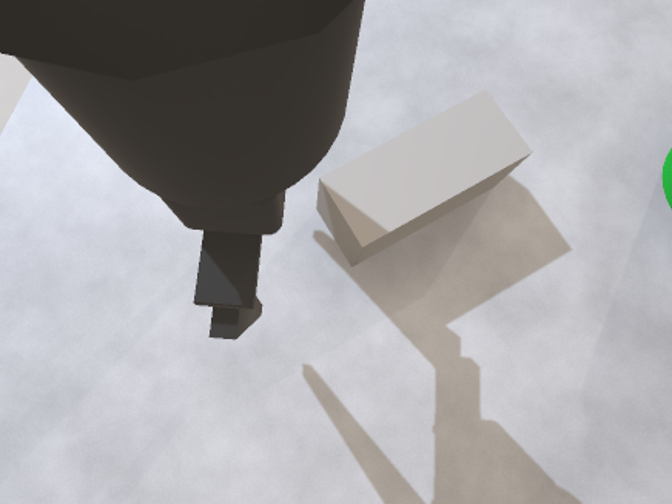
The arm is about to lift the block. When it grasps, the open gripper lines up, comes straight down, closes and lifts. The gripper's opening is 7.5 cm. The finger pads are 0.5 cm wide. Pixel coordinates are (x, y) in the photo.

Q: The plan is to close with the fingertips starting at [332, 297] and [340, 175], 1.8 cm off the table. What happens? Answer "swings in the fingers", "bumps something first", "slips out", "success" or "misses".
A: slips out
